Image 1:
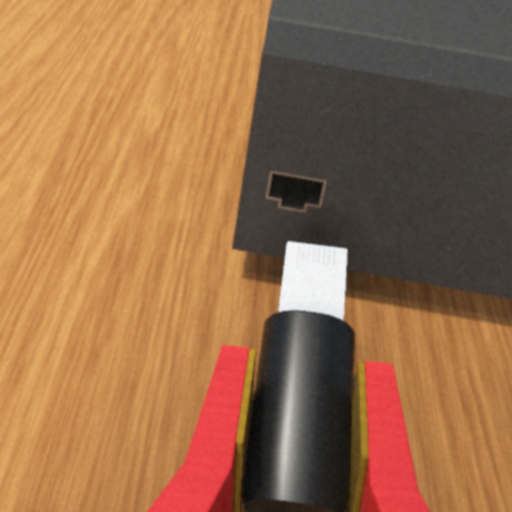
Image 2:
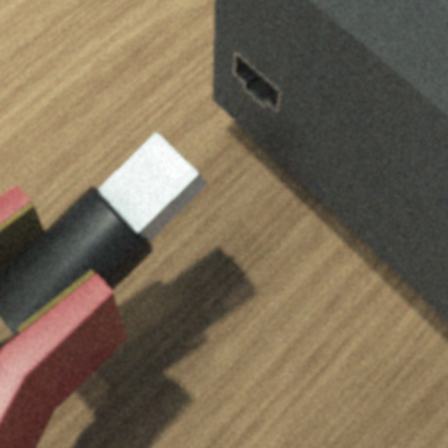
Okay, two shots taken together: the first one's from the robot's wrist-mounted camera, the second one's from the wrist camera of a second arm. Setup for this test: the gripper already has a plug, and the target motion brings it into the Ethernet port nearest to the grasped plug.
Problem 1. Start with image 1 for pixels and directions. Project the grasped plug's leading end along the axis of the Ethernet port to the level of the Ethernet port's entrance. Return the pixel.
(320, 175)
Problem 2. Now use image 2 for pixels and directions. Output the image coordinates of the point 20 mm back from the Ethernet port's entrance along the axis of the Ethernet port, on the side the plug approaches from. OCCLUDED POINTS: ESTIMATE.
(182, 140)
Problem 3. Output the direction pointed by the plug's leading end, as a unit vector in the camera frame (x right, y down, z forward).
[0.71, -0.70, 0.06]
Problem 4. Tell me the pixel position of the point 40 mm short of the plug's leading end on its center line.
(28, 310)
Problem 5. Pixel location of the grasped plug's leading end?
(182, 158)
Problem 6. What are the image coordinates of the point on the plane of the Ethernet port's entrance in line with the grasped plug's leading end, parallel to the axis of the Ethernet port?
(276, 83)
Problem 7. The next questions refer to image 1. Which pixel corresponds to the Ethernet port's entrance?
(295, 189)
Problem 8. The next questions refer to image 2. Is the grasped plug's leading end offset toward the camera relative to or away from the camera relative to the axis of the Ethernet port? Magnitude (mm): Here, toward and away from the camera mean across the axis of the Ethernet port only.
Toward, 6.8 mm
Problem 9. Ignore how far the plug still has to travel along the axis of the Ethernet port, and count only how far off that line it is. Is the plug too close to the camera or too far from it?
Too close
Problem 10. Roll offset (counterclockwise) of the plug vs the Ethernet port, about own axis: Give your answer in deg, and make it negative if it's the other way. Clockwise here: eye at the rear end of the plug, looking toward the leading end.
5
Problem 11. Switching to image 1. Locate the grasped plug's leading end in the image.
(316, 253)
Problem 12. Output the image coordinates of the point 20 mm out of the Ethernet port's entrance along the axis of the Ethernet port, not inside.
(289, 252)
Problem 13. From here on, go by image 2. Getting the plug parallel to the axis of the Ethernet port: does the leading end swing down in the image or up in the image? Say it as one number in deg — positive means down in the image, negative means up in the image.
6
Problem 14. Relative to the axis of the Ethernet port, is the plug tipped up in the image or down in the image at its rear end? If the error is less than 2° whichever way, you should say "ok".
Down
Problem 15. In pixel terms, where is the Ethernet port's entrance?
(256, 82)
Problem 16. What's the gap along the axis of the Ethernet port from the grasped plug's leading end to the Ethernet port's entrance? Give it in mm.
24.4 mm
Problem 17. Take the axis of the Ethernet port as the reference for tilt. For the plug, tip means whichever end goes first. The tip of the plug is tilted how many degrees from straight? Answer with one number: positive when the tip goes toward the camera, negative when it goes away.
+14°
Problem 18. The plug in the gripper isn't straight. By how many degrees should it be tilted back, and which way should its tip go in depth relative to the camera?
14°, tip away from the camera
